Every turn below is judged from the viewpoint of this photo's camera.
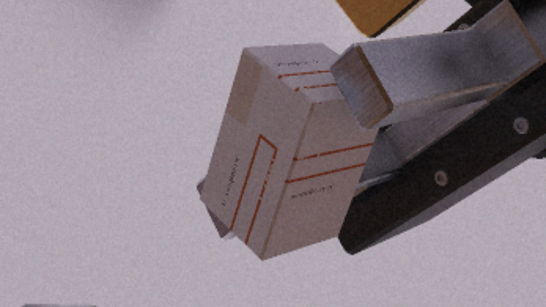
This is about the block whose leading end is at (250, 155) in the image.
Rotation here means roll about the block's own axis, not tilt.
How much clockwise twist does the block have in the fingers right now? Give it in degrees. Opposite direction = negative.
-30
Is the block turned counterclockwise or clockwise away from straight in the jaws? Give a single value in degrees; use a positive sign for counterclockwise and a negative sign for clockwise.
+30
